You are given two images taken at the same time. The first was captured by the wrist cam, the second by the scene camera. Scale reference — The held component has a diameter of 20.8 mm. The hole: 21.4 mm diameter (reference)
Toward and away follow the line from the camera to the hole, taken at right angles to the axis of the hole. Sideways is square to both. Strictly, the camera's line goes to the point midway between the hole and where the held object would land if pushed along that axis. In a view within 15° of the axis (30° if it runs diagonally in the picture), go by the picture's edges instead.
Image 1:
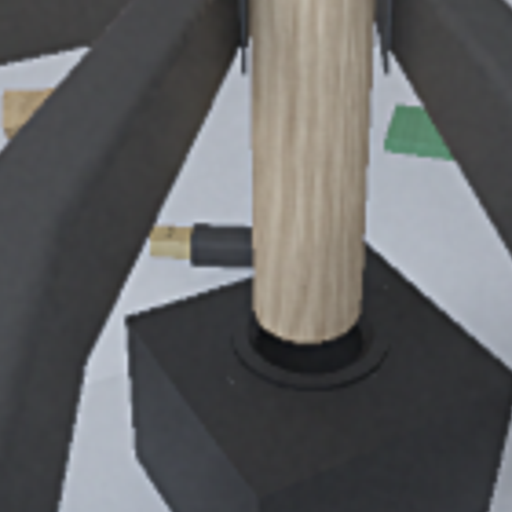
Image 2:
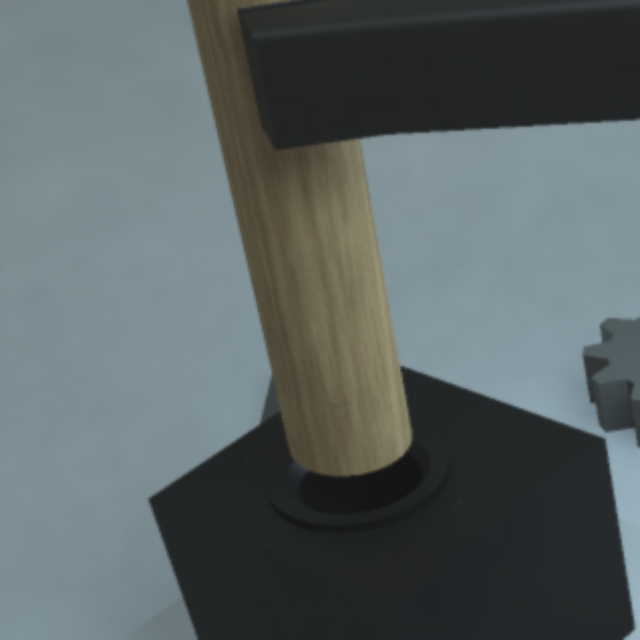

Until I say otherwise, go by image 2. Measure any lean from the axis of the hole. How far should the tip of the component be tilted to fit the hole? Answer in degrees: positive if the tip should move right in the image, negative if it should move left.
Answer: +3°
